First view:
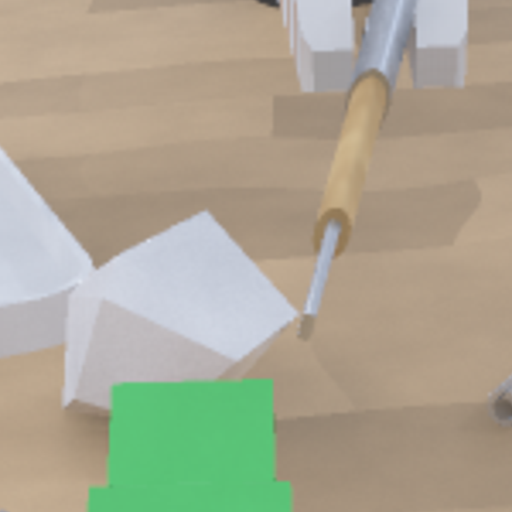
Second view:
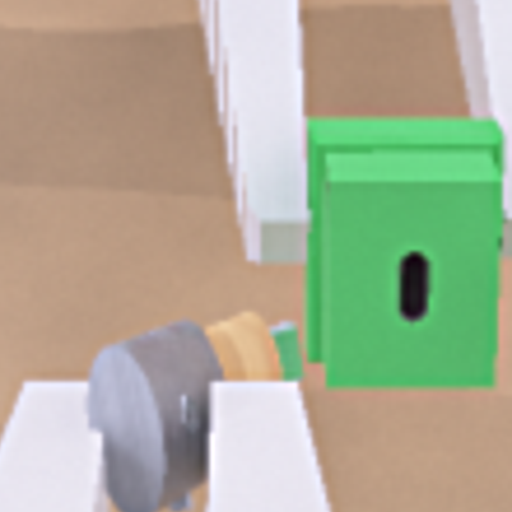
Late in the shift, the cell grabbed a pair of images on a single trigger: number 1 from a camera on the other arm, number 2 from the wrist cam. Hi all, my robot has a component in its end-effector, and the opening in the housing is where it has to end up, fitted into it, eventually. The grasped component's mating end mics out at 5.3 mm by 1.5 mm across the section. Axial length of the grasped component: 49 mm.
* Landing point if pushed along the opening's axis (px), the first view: (310,452)
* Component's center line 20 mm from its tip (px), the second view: (234,381)
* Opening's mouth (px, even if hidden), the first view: (197,447)
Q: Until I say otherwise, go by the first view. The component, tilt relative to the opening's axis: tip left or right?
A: Left
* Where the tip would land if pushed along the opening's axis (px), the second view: (288,300)
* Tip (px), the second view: (292,352)
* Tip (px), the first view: (306,327)
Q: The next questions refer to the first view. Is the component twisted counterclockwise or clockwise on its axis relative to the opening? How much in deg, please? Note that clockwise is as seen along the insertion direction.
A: 11 deg counterclockwise
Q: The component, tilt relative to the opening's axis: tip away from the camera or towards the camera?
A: Away
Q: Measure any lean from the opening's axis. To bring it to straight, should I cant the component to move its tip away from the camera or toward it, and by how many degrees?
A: Tip toward the camera, 9°
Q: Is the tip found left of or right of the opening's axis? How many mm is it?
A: 11.5 mm right
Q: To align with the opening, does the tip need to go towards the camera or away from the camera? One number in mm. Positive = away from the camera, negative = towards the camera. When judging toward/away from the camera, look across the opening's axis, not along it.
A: -0.9
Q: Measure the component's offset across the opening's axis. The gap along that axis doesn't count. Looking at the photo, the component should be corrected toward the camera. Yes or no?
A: Yes
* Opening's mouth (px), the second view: (413,287)
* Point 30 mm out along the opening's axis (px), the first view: (200,242)
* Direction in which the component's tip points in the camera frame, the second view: [0.26, -0.20, 0.94]
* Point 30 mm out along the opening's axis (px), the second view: (437,379)
